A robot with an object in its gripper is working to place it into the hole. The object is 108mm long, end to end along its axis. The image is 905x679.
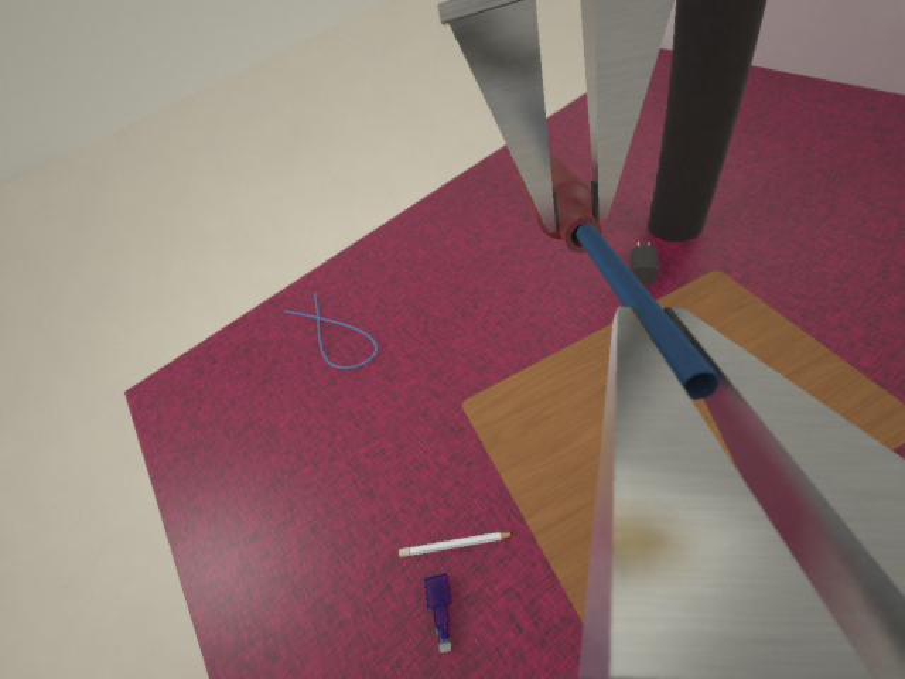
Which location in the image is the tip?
(586, 233)

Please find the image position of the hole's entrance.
(583, 235)

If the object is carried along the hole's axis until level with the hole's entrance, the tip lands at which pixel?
(584, 230)

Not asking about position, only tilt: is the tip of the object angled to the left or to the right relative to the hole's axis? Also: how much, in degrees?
right, 0.3°

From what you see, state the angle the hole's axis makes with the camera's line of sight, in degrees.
24.3°

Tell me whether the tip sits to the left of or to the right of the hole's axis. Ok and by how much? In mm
0 mm

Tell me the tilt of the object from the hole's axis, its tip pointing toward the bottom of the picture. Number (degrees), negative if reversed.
0.6

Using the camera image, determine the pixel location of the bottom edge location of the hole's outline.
(581, 246)

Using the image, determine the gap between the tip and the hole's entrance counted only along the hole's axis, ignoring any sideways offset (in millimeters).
3 mm

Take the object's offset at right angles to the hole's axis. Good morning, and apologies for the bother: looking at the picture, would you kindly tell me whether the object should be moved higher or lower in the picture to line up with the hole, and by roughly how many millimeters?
Lower, by 2 mm

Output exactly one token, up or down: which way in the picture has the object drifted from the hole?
up
